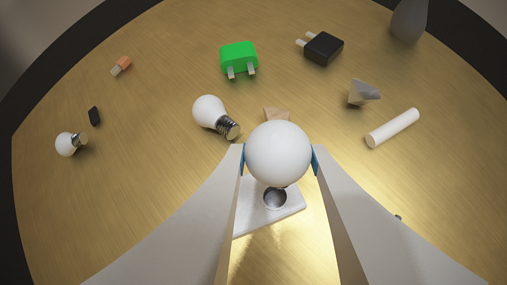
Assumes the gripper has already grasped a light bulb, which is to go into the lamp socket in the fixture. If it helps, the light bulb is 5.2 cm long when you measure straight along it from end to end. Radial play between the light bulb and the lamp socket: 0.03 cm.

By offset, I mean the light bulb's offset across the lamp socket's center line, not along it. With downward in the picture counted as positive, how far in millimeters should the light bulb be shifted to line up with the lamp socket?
+6 mm
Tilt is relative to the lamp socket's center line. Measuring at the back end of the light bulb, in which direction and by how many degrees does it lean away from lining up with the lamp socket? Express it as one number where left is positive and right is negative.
+2°
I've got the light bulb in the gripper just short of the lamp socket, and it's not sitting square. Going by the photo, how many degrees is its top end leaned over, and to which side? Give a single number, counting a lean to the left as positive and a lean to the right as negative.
2°
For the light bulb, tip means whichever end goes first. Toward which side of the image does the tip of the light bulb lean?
Right
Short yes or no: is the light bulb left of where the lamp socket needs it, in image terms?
No
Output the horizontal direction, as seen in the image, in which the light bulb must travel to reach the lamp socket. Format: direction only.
left
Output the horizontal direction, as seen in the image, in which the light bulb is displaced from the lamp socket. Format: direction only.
right
